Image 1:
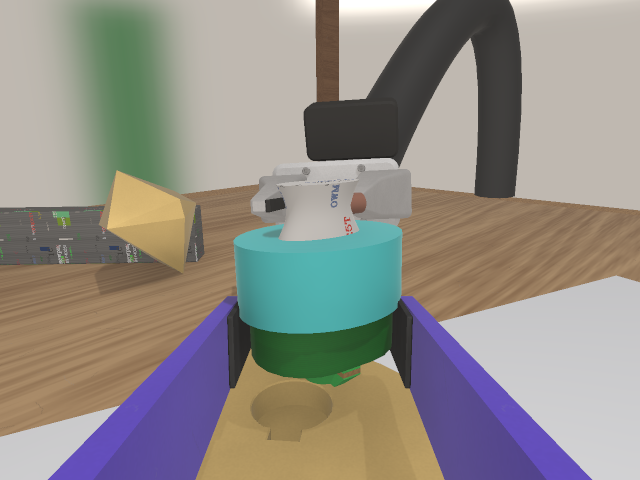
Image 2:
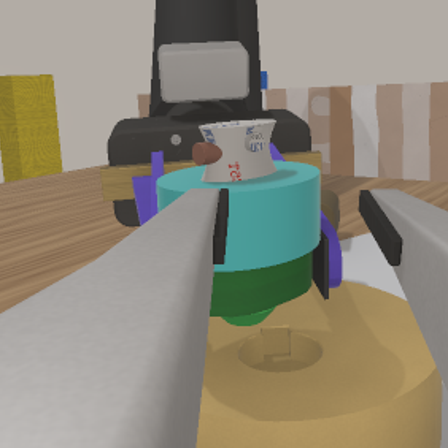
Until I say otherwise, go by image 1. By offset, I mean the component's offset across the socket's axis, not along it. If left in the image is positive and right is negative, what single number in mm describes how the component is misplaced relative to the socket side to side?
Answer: -10 mm
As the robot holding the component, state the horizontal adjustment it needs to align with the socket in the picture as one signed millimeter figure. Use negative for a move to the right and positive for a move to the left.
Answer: +10 mm
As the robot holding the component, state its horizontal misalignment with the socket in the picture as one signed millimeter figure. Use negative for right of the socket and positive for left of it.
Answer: -10 mm
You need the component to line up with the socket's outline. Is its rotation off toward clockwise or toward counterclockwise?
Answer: It's off toward counterclockwise.
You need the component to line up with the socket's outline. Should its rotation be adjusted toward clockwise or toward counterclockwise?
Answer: It should be adjusted toward clockwise.
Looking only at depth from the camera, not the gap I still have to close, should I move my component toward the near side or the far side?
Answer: Toward the far side.
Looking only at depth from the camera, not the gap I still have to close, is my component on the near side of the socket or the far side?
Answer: It's on the near side.
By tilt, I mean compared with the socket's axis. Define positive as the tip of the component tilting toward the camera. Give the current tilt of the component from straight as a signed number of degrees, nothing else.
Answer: 2
